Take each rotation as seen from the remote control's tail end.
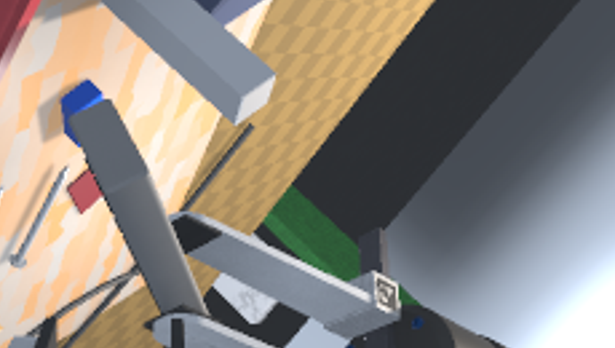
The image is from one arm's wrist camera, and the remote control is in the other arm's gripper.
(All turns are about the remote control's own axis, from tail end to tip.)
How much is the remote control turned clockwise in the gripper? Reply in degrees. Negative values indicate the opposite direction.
26

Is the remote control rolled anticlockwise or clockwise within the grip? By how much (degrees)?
26 degrees clockwise
